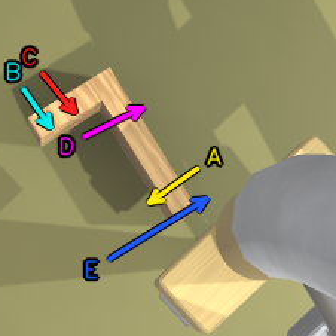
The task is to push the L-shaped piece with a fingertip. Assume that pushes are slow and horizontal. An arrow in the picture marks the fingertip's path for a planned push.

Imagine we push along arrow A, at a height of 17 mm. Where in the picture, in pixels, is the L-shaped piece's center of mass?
(117, 138)

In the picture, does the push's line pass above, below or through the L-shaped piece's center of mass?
Below it

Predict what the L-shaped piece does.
It slides, and turns clockwise by about 25° (seen from above).
